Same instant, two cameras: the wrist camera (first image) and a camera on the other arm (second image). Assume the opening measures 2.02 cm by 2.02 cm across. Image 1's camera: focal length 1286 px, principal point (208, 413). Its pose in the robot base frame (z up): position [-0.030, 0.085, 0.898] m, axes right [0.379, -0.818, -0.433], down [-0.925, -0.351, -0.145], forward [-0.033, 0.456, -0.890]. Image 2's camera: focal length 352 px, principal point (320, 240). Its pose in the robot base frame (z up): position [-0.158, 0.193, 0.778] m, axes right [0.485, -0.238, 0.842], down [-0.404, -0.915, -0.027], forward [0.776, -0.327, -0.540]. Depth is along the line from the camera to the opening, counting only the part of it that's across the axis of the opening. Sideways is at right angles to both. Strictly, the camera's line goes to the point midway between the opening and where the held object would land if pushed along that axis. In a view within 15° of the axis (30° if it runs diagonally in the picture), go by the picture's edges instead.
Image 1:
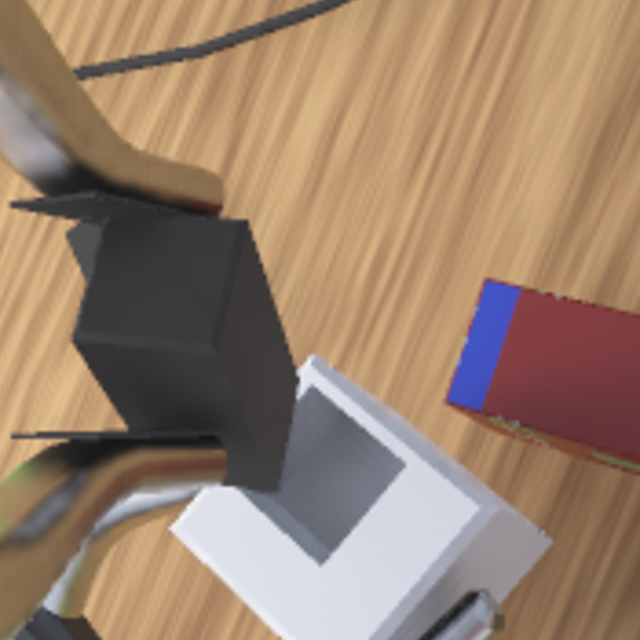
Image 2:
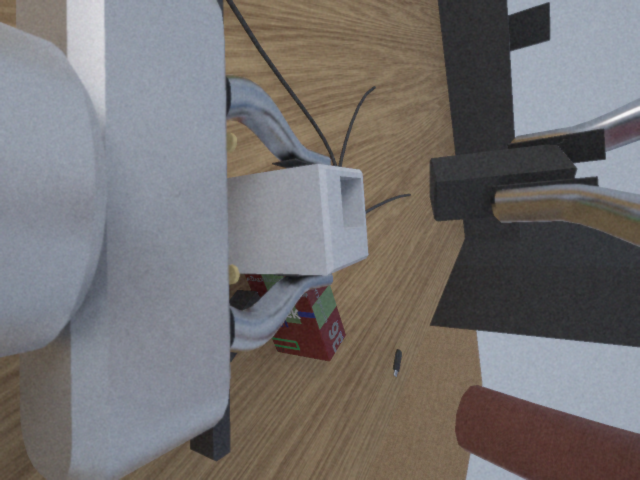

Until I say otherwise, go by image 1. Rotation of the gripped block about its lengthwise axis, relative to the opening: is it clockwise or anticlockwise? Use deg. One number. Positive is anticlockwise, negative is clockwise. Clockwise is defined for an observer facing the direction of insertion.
34.8

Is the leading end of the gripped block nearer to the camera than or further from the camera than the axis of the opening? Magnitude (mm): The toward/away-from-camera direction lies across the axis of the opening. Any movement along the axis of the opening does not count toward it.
Further, 2.1 mm

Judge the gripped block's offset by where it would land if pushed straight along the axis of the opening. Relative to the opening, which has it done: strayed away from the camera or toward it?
away

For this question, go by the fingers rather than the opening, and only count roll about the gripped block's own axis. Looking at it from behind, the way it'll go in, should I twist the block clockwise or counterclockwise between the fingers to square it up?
counterclockwise

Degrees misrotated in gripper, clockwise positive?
+7.1°

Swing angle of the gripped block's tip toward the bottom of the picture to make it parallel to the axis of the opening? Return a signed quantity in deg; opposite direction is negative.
-16.4

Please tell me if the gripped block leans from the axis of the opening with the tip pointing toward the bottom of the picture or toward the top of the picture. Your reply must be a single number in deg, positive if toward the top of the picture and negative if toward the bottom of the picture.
-16.4

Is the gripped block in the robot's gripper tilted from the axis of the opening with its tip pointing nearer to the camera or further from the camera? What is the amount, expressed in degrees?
Further, 4.3 degrees

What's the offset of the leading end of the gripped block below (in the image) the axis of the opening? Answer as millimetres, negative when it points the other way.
-0.6
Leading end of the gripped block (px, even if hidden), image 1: (231, 431)
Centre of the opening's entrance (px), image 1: (316, 474)
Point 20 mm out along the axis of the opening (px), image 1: (270, 453)
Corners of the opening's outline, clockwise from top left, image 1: (311, 383), (407, 464), (321, 567), (230, 483)
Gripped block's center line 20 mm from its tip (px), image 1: (199, 364)
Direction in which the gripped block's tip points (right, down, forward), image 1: [0.20, 0.41, 0.89]
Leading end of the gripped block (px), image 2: (431, 189)
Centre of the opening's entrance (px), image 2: (353, 203)
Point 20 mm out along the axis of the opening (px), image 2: (403, 198)
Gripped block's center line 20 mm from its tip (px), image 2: (493, 183)
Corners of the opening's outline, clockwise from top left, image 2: (339, 176), (361, 178), (364, 226), (344, 230)
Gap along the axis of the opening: 30.3 mm
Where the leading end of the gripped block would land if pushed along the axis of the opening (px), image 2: (352, 197)
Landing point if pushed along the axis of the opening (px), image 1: (306, 465)

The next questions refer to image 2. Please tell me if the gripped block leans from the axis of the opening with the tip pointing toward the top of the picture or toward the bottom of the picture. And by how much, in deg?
Down, 0.2 degrees
